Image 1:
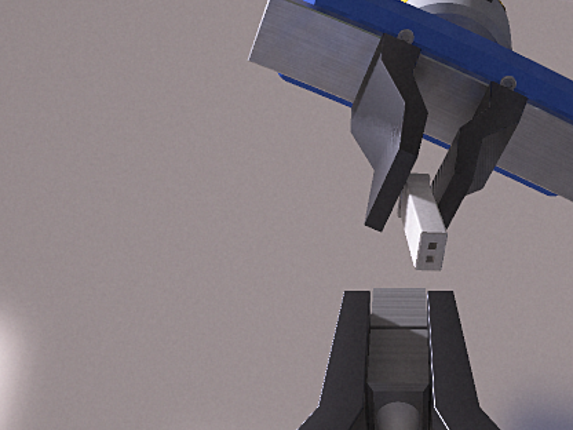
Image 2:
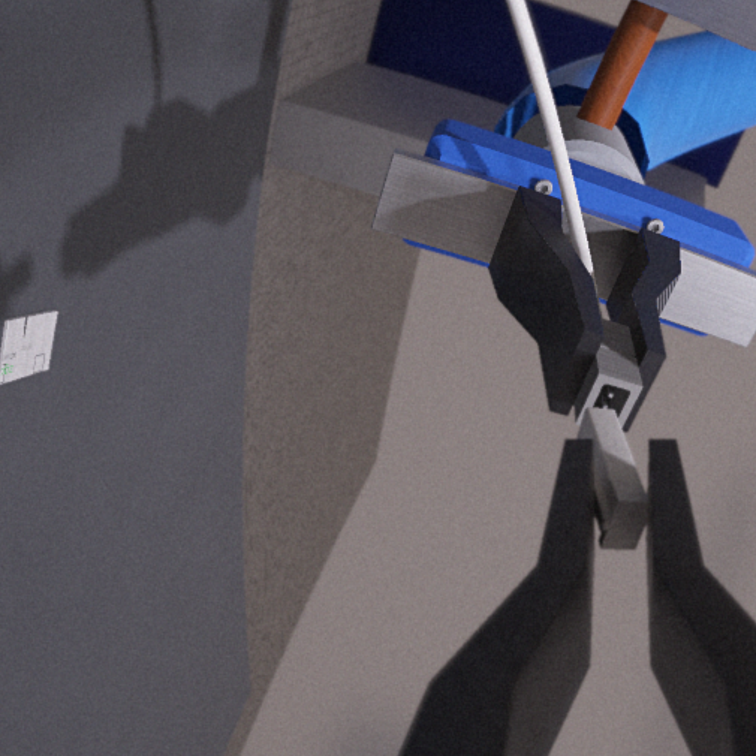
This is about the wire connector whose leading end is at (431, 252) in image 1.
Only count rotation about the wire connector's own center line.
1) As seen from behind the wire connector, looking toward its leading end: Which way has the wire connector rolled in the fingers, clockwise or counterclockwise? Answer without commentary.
clockwise
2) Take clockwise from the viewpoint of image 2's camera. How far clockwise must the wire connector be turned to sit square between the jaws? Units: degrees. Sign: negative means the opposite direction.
-16.2
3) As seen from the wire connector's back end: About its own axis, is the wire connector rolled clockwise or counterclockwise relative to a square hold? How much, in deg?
clockwise, 16.2°
